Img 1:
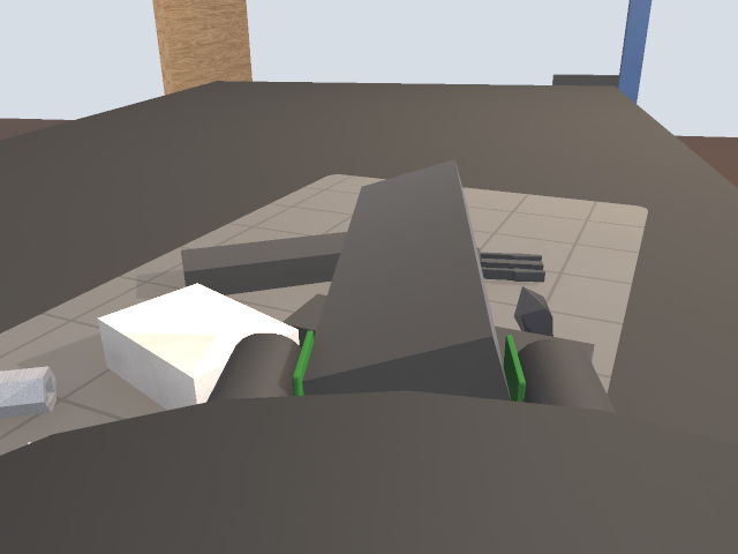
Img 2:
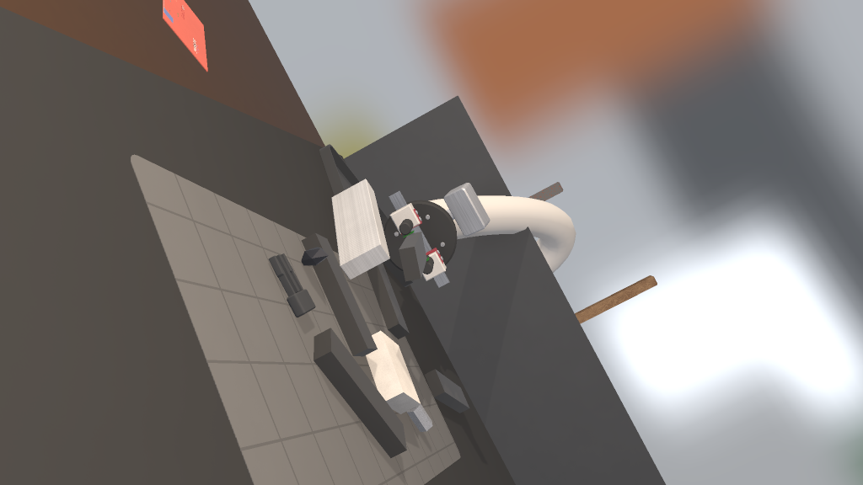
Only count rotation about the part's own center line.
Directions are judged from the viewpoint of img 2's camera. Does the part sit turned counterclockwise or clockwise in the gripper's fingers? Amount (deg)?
clockwise, 17.1°

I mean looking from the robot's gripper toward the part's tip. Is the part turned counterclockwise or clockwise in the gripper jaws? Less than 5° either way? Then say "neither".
counterclockwise
